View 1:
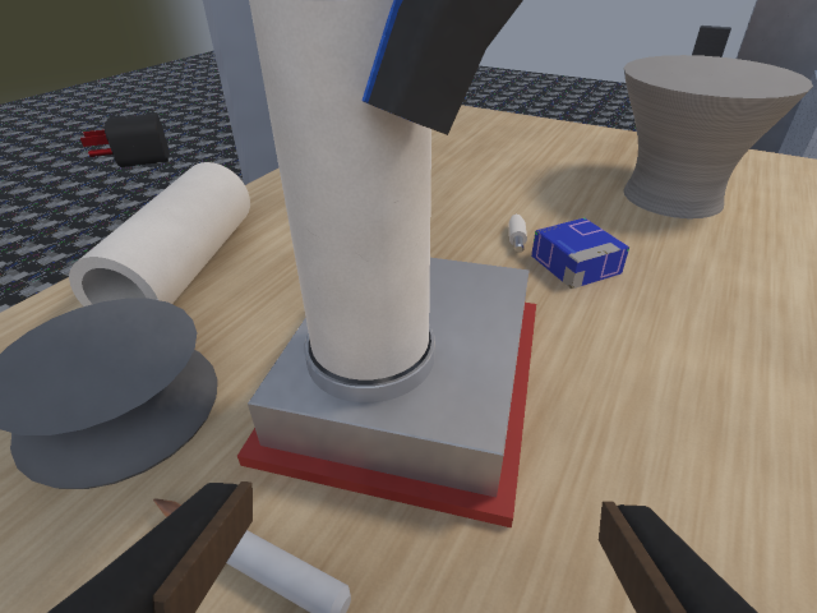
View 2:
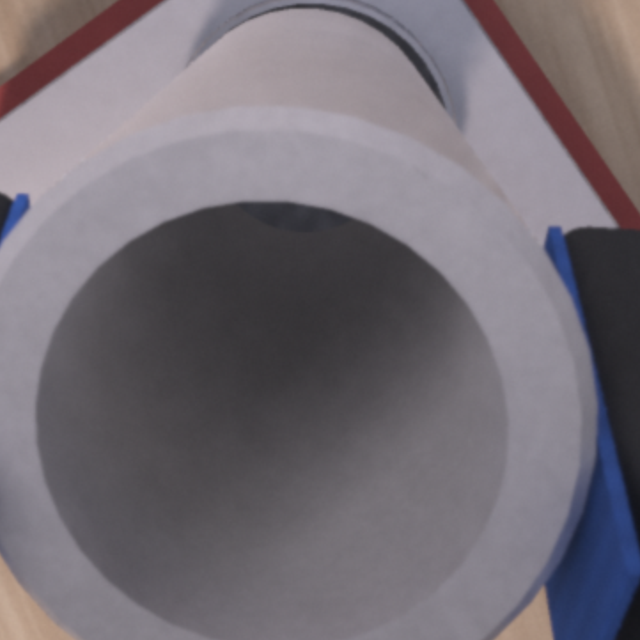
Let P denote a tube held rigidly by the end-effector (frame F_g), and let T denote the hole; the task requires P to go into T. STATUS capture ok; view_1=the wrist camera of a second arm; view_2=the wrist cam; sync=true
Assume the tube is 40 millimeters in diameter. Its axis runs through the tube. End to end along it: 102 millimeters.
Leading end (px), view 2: (303, 139)
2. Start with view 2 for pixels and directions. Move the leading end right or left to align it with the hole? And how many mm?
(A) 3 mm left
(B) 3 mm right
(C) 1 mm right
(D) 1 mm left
C
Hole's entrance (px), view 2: (310, 140)
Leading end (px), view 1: (370, 337)
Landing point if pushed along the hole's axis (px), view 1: (370, 341)
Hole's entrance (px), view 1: (370, 339)
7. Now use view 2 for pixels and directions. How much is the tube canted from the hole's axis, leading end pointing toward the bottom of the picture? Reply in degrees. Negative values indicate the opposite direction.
0
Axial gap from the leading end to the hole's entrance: 2 mm
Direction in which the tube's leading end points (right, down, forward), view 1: [0.01, 0.79, 0.62]
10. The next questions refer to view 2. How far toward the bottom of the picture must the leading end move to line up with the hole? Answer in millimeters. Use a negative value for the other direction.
0
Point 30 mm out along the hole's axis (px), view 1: (364, 266)
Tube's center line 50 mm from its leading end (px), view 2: (293, 220)
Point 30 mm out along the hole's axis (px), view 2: (306, 182)
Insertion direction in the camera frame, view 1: [0.01, 0.79, 0.62]
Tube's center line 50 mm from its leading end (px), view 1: (359, 202)
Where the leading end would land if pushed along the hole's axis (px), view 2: (303, 137)
